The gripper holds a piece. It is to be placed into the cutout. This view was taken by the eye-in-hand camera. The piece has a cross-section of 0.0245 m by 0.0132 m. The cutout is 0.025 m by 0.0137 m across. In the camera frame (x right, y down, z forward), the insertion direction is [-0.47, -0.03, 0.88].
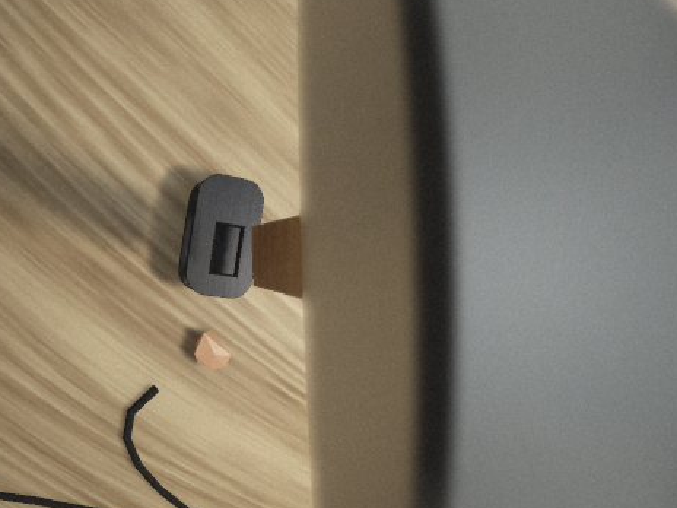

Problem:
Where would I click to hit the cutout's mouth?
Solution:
(226, 249)

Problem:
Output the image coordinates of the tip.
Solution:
(267, 255)

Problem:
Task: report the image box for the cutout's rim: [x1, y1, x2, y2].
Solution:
[210, 223, 243, 275]

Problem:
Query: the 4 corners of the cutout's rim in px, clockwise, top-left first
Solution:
(217, 223), (243, 227), (236, 275), (210, 272)

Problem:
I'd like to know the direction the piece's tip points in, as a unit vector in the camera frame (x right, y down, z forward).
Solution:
[-0.41, 0.00, 0.91]

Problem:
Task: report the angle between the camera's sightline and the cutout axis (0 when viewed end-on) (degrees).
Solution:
14°

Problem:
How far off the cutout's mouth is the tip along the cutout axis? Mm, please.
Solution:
Unclear when looking along the axis: about 26 to 50 mm. A side view would settle it.

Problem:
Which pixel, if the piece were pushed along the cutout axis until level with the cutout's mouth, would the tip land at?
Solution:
(237, 252)

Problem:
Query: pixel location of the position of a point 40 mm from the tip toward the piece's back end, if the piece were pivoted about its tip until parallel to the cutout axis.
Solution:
(307, 259)

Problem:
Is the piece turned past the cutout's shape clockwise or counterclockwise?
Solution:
counterclockwise

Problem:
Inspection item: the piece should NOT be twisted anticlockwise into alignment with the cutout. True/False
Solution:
True

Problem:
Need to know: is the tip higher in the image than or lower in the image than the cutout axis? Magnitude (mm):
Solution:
Lower, 1.2 mm

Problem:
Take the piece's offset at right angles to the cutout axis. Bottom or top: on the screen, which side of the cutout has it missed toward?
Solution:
bottom

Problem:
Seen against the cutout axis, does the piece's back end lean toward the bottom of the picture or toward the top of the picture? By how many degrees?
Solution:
Up, 1°

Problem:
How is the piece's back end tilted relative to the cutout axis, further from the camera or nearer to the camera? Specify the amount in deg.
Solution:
Nearer, 4°

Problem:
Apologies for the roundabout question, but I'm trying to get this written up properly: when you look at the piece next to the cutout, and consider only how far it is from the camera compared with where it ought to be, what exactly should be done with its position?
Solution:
Move it closer to the camera

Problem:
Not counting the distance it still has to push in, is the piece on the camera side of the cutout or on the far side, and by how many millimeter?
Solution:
On the far side, 5.8 mm.
